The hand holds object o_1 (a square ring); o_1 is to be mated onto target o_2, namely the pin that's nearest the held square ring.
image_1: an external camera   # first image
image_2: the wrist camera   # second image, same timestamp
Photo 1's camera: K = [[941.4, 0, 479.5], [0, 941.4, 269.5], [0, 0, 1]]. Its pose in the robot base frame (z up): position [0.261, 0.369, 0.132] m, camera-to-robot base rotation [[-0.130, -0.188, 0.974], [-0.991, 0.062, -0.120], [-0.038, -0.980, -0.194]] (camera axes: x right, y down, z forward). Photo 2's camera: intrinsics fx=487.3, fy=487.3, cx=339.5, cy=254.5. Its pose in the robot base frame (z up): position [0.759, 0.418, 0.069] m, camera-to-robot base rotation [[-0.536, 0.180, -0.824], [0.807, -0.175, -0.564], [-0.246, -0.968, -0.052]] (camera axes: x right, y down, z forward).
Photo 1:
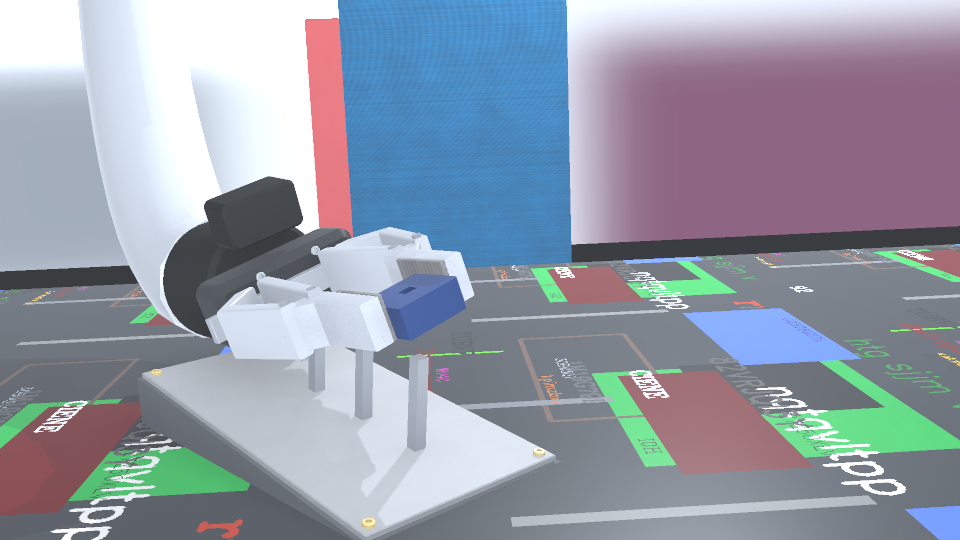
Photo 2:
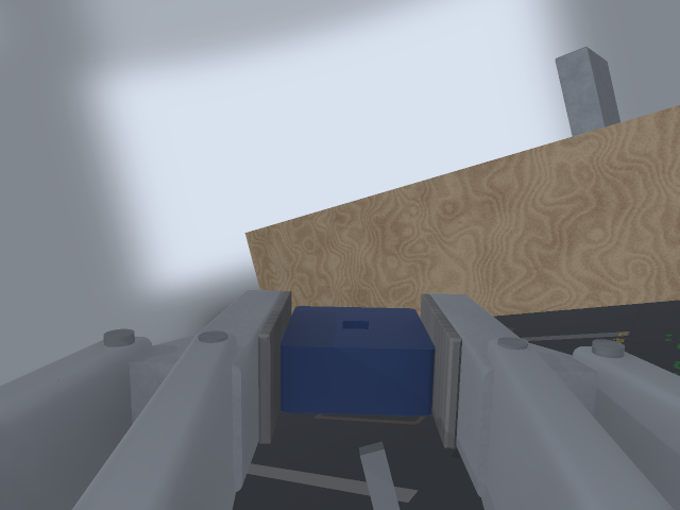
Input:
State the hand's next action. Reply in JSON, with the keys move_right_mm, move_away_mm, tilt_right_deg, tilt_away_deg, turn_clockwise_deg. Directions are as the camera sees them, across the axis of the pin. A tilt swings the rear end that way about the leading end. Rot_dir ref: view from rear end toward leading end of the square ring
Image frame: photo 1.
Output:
{"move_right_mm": 0.9, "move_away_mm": -1.0, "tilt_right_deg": 20, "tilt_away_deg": -1, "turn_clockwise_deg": -2}
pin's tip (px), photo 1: (419, 357)
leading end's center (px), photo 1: (418, 321)
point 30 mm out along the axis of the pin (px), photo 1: (421, 292)
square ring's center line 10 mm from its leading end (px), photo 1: (411, 300)
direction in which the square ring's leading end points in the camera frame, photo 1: [0.30, 0.91, 0.28]
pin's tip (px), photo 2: (371, 448)
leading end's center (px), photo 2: (354, 383)
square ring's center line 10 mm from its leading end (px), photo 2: (355, 344)
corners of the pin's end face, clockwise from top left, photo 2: (359, 447), (382, 441), (384, 449), (360, 455)
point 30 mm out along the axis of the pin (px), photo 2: (341, 329)
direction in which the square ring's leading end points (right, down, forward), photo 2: [-0.02, 0.99, 0.15]
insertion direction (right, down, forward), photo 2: [0.25, 0.97, -0.07]
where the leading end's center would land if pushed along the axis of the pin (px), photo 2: (371, 450)
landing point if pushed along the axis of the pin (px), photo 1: (417, 356)

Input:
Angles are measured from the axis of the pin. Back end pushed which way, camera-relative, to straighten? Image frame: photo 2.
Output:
Away from the camera.

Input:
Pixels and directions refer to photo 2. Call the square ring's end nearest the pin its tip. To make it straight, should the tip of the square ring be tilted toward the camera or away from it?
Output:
The tip should be tilted 14° toward the camera.
